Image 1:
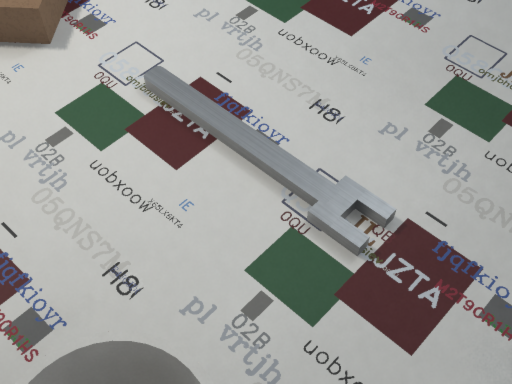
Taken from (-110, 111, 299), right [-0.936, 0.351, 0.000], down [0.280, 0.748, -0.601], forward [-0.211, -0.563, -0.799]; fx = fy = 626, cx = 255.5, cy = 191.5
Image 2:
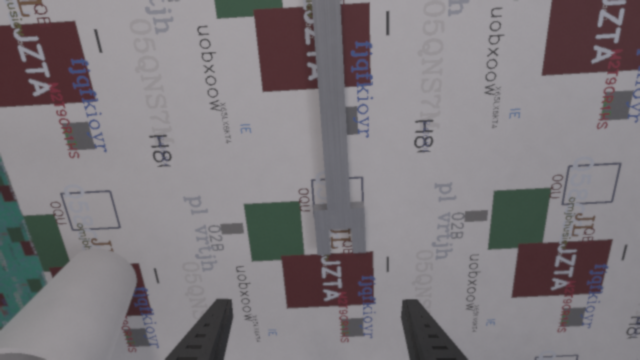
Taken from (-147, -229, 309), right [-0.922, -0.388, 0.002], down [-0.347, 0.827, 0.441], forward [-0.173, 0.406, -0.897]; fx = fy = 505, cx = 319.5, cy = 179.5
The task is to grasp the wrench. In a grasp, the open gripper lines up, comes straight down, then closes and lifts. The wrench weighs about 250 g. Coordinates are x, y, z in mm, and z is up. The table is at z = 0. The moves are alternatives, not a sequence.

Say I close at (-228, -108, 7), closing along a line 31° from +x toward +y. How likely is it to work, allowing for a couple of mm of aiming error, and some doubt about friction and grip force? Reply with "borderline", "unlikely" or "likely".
borderline

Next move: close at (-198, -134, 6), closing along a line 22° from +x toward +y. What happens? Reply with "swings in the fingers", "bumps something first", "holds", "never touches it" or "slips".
holds

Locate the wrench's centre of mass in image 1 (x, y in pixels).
(263, 153)

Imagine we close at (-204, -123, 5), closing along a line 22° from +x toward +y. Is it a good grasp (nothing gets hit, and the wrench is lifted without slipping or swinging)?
Yes.
